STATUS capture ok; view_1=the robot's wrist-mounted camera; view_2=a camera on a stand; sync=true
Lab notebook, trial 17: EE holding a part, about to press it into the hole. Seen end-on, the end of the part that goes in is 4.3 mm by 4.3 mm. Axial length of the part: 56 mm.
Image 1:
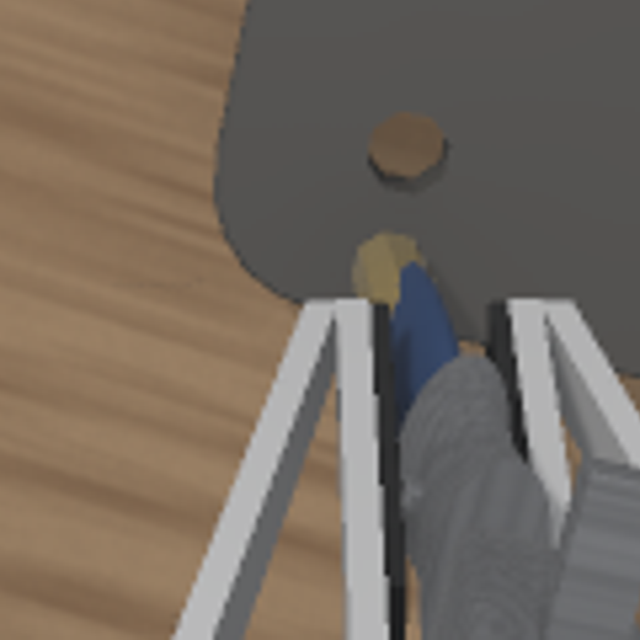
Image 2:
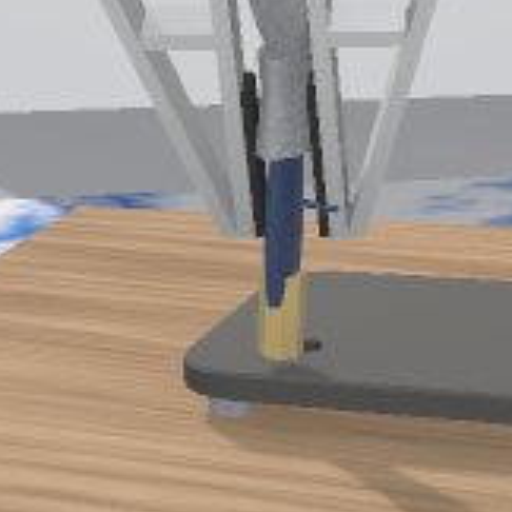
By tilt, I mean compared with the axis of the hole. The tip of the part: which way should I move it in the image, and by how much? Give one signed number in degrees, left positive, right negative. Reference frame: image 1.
-4.4°
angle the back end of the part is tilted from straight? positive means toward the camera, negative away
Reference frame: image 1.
-3.5°
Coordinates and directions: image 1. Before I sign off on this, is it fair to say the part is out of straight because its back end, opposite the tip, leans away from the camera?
Yes
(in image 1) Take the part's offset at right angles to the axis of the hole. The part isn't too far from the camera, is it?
Yes, it is.
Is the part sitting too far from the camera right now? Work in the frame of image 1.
Yes
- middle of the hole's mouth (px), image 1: (408, 153)
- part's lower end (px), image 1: (388, 267)
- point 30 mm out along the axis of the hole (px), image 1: (449, 372)
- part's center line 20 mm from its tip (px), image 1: (443, 441)
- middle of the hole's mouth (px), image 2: (299, 345)
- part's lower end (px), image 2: (280, 352)
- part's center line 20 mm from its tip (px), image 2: (286, 162)
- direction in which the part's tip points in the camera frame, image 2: [-0.01, 0.99, 0.15]
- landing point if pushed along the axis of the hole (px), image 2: (280, 364)
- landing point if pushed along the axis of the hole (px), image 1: (387, 259)
